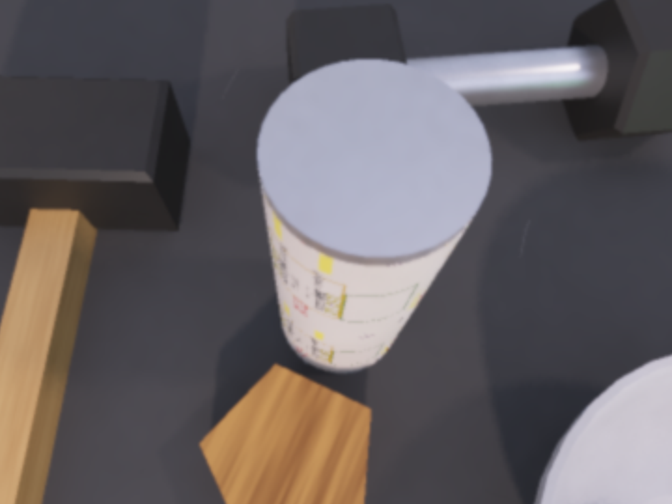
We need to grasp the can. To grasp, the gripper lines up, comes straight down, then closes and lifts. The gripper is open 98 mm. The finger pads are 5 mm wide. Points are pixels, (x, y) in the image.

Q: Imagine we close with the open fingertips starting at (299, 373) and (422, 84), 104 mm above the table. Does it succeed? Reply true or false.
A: true
